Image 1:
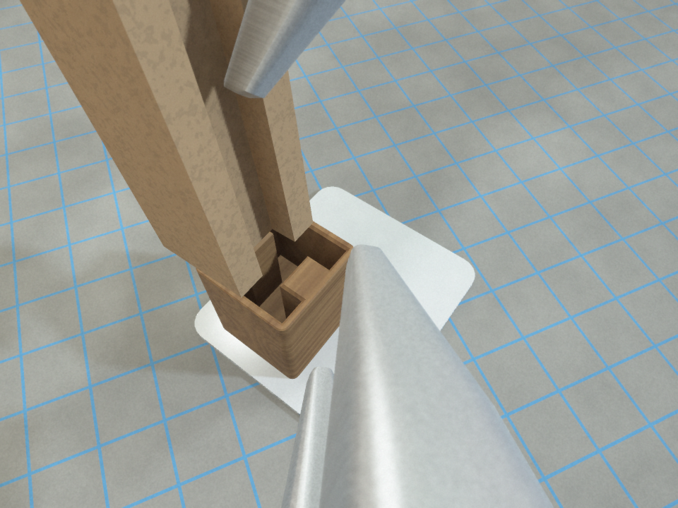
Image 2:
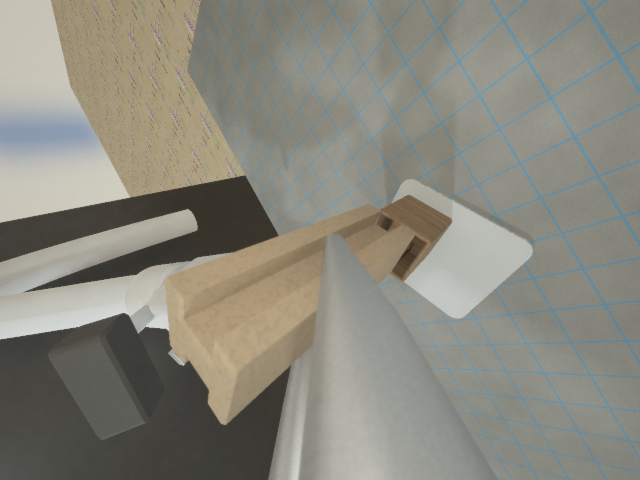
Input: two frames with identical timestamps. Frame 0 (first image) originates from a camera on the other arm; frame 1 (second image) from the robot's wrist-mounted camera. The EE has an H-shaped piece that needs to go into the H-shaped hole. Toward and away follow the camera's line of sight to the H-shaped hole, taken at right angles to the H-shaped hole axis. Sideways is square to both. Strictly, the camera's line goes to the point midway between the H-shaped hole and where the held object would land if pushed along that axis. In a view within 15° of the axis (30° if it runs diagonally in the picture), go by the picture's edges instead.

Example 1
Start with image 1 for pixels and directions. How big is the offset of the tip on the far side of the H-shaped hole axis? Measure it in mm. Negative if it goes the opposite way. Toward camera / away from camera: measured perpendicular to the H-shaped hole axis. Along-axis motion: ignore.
3

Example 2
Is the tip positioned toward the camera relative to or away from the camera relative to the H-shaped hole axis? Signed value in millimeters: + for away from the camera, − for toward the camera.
3

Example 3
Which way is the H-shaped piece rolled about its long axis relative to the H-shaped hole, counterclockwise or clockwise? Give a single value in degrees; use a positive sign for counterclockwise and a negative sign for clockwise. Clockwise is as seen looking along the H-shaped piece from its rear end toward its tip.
1

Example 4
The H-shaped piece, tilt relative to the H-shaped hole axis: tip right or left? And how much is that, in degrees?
Right, 3°

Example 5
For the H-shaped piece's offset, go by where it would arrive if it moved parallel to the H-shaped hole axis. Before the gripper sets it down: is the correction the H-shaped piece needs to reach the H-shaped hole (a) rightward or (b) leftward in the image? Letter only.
a

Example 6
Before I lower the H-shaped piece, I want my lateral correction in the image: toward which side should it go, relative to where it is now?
The right.

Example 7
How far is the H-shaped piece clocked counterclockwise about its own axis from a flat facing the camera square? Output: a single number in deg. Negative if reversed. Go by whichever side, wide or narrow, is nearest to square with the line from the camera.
32

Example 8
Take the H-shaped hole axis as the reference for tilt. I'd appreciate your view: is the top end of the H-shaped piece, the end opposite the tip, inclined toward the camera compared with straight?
No
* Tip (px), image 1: (239, 236)
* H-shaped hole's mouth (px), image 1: (276, 257)
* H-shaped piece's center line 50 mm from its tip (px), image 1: (185, 89)
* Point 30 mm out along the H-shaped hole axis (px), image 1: (264, 195)
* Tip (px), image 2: (380, 238)
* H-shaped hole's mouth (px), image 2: (390, 247)
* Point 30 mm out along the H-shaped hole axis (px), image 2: (365, 266)
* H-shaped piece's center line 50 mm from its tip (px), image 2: (330, 270)
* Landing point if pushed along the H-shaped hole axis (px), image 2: (389, 232)
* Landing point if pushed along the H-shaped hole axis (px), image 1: (245, 256)

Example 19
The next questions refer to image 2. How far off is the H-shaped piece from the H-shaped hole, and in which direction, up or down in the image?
8 mm up

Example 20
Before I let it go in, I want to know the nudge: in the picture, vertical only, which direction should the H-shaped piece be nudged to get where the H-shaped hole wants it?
Down
